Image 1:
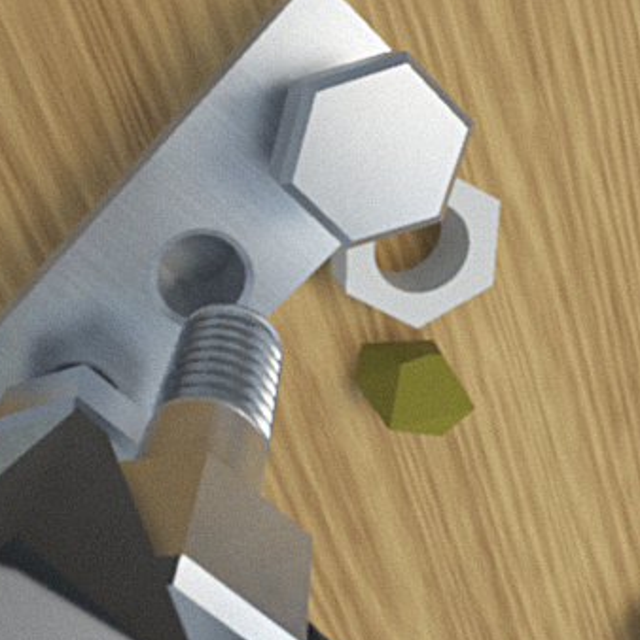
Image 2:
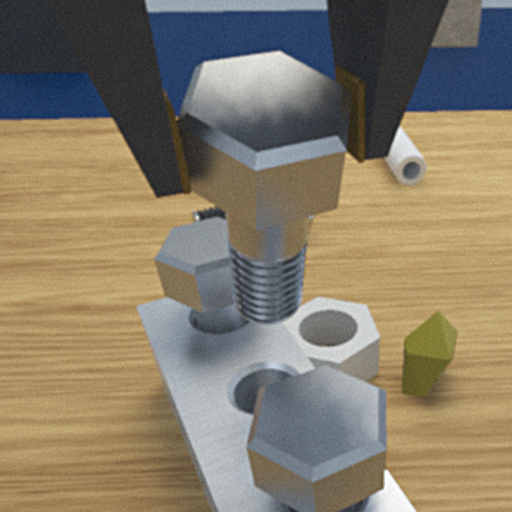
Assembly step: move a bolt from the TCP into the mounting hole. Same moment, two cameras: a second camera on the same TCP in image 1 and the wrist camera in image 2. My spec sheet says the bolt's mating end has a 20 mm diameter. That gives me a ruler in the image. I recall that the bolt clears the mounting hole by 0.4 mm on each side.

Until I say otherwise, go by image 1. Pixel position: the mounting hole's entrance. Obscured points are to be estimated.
(201, 280)

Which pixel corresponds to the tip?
(230, 345)

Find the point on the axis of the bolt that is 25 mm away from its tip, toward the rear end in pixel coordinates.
(207, 437)

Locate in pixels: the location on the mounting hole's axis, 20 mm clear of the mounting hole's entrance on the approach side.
(205, 309)

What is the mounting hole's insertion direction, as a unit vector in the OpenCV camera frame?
[-0.03, -0.31, 0.95]

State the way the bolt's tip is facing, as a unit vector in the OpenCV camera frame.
[0.19, -0.51, 0.84]

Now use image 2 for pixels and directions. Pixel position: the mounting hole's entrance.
(265, 387)

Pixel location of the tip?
(267, 297)

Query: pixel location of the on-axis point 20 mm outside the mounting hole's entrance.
(257, 339)

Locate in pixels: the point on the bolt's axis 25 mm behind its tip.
(267, 236)

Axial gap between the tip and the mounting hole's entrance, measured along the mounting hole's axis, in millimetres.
32.9 mm

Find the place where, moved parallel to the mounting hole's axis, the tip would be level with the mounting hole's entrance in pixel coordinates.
(278, 380)

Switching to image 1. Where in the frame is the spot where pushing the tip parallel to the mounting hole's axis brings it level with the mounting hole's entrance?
(219, 291)

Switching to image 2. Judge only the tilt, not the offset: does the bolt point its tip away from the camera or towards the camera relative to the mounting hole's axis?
Away

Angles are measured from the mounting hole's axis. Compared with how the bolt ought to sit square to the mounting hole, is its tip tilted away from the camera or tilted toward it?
Away from the camera

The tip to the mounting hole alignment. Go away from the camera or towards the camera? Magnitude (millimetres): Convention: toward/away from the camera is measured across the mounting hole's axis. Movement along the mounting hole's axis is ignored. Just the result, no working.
2.1 mm towards

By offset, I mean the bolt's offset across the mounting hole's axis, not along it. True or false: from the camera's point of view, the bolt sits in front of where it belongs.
False

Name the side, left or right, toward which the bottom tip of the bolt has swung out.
left

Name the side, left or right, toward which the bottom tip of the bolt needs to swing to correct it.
right

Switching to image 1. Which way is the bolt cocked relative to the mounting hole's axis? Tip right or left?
Right

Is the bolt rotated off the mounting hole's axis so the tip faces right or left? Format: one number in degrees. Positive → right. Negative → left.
15

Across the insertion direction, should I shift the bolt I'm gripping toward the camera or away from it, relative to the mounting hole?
I should shift it toward the camera.

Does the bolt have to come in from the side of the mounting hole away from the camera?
Yes
